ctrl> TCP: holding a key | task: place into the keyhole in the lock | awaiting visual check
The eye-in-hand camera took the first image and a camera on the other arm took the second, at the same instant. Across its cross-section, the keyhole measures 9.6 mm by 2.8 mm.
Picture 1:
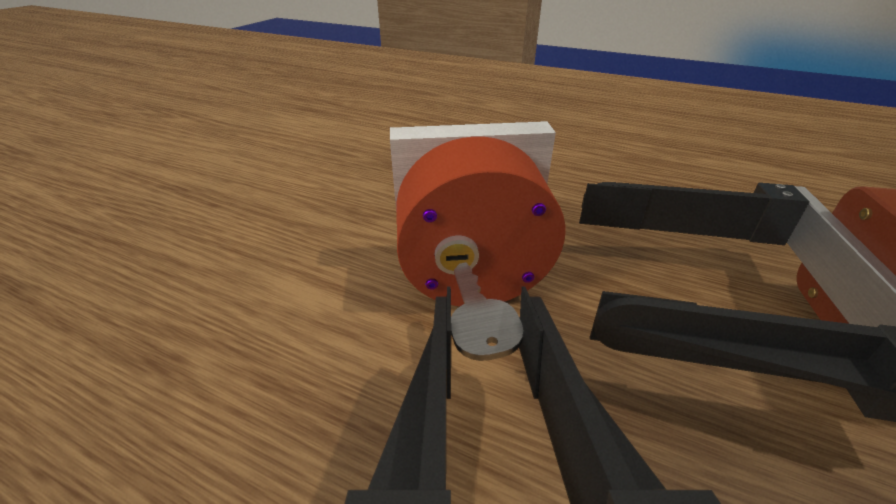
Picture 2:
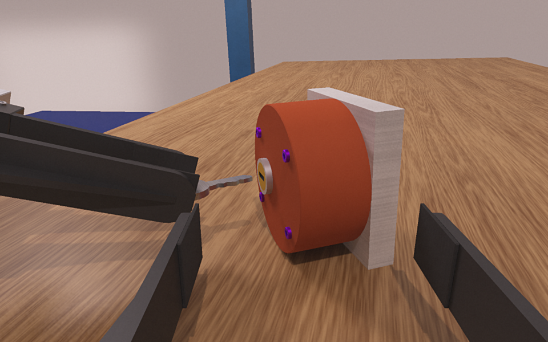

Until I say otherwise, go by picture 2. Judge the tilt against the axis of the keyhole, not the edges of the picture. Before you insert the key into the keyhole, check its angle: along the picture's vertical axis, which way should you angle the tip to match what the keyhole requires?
Down
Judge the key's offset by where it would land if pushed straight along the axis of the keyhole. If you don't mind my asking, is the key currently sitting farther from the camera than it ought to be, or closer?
closer
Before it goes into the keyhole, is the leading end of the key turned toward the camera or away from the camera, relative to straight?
away
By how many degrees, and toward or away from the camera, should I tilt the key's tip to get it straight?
5.4 degrees, toward the camera.
